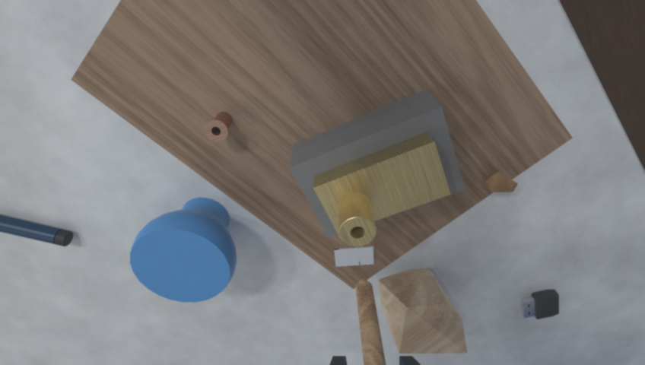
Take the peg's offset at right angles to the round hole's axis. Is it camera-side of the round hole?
No.
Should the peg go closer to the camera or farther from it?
Closer
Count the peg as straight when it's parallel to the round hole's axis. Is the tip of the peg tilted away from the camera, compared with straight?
Yes
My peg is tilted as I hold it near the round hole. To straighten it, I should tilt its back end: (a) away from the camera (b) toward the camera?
a
